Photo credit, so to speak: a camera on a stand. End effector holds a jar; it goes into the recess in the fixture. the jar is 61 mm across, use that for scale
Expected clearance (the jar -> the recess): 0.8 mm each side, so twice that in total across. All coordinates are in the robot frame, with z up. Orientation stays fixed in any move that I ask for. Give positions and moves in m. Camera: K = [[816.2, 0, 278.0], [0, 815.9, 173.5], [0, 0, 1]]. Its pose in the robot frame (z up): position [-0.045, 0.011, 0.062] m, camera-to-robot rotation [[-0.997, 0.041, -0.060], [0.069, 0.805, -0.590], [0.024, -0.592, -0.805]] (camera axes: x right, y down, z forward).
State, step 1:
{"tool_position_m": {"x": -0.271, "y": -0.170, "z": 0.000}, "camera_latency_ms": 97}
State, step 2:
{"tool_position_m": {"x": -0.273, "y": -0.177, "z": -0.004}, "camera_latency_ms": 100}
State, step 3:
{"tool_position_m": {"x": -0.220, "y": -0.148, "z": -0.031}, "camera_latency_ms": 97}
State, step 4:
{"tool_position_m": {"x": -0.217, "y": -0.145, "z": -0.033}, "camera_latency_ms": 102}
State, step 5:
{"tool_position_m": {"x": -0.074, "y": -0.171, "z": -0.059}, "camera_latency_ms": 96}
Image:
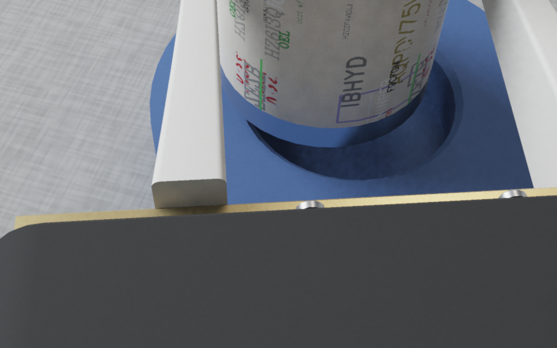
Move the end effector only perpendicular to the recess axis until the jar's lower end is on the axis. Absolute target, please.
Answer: {"x": -0.083, "y": -0.167, "z": -0.059}
